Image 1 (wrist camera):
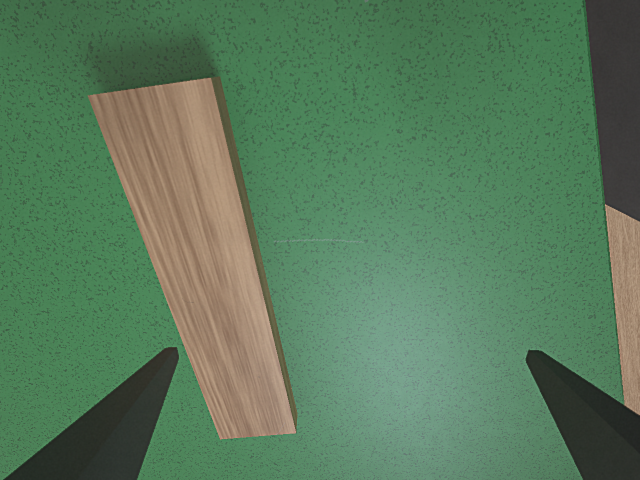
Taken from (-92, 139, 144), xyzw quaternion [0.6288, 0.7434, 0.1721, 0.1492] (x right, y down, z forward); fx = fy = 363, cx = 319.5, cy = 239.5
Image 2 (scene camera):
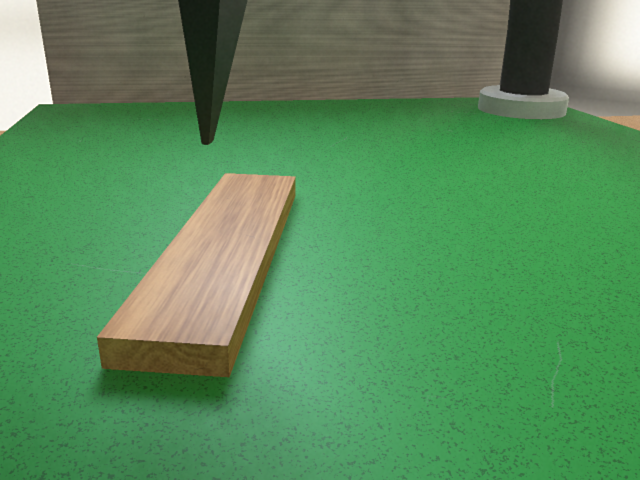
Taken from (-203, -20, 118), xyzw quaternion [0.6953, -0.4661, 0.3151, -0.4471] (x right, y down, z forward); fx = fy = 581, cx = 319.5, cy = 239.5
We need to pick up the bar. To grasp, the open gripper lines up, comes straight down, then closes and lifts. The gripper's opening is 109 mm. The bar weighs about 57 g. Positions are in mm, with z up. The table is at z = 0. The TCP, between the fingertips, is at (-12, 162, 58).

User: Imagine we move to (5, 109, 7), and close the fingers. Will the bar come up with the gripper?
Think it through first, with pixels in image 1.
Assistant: Open fingertips: (100, 284) and (343, 286)
Their height above the table: 7 mm
Way in: clear.
The fingers overlap it by 5 mm from their tips.
Width at the pads: 43 mm
Once gripped, the pads press on it about 5° from head-on.
Weight: about 57 g
Center of mass: (220, 296), 7 mm horizontally from the middle of where it's gripped
The pads can hold that.
Answer: Yes
